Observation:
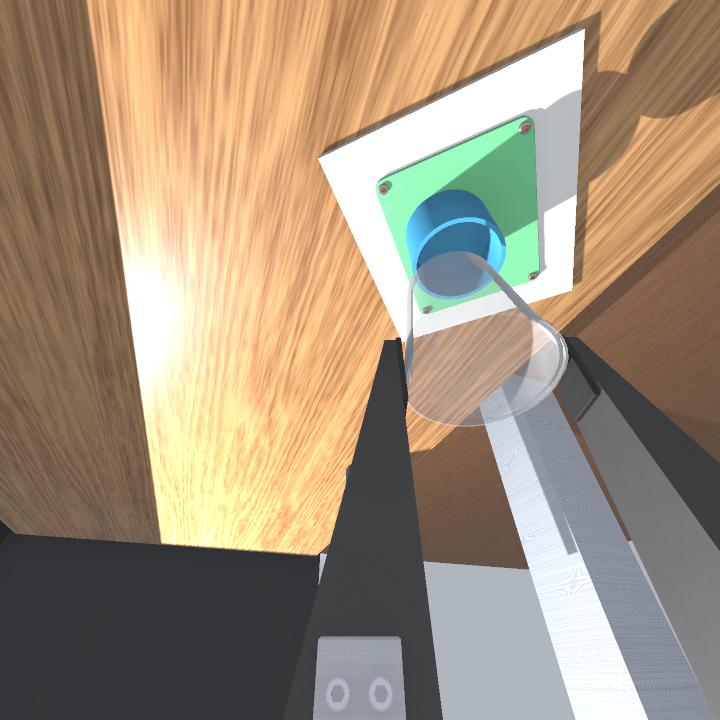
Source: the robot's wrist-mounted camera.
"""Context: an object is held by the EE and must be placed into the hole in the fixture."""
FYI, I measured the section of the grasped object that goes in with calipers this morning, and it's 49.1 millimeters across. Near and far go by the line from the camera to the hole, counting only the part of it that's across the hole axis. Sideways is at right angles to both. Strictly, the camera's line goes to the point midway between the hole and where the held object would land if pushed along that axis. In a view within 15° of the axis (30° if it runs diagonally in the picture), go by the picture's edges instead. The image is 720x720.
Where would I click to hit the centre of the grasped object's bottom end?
(450, 291)
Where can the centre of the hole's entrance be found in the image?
(458, 262)
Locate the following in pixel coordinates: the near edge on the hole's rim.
(446, 226)
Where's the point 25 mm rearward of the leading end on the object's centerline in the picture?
(459, 318)
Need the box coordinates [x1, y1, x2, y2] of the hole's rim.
[416, 221, 501, 296]
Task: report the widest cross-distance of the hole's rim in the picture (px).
89 px
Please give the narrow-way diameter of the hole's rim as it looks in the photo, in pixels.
69 px
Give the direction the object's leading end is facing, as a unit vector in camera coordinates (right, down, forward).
[0.00, -0.69, 0.73]
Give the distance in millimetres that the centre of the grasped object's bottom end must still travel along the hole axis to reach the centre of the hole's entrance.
28 mm
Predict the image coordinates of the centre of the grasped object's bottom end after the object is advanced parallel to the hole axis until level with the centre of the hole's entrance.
(441, 264)
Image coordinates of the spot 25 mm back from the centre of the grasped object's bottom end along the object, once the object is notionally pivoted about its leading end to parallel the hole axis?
(459, 321)
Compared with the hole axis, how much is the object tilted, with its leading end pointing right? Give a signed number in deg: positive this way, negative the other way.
-1
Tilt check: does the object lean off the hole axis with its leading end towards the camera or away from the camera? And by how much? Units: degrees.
Away, 4°
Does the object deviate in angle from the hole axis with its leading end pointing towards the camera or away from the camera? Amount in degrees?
Away, 4°
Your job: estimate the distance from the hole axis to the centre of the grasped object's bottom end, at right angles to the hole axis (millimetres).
10 mm
